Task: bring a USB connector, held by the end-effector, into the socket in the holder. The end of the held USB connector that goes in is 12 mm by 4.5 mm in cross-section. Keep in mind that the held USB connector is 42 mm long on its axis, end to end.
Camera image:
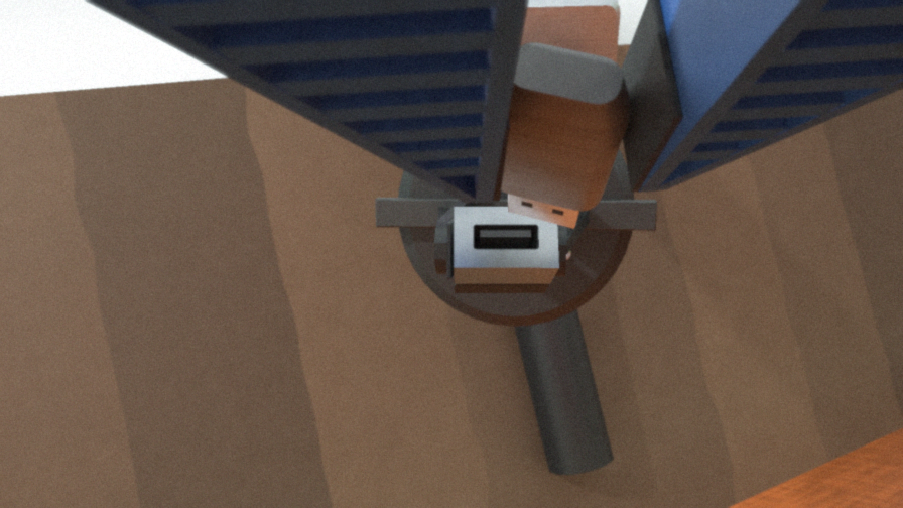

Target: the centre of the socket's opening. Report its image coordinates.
(505, 236)

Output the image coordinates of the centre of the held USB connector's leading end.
(543, 209)

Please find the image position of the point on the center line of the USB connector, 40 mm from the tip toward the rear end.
(563, 80)

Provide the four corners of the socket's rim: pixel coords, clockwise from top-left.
(473, 224), (538, 224), (539, 249), (473, 249)

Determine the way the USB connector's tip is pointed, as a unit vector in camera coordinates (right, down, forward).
[0.07, 0.32, 0.95]

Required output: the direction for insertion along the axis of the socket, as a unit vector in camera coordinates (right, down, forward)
[0.01, 0.27, 0.96]

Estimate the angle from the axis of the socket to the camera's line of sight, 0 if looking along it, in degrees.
17°

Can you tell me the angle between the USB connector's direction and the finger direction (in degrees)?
3°

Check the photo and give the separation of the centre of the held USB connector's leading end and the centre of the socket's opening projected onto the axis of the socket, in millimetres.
10 mm

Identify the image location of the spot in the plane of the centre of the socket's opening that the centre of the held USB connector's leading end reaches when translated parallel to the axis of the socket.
(537, 227)

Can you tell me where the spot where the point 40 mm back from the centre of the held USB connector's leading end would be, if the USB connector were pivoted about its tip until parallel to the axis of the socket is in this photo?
(584, 96)

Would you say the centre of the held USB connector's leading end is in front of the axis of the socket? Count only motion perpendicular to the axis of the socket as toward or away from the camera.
no

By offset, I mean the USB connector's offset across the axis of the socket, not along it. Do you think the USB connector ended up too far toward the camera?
No

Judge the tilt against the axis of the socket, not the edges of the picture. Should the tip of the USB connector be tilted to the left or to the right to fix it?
The tip should be tilted to the left.

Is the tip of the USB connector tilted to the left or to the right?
The tip is tilted to the right.

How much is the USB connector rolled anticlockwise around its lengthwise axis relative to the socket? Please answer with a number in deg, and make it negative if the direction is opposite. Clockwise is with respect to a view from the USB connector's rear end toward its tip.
-17

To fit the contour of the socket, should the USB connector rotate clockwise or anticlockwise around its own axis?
anticlockwise

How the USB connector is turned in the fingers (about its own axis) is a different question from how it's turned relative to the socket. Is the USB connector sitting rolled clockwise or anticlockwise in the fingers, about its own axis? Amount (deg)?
clockwise, 21°

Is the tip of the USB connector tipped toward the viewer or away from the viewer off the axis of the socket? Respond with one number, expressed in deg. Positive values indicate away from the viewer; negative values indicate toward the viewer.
-2

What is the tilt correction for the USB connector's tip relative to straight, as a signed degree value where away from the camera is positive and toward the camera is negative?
+2°
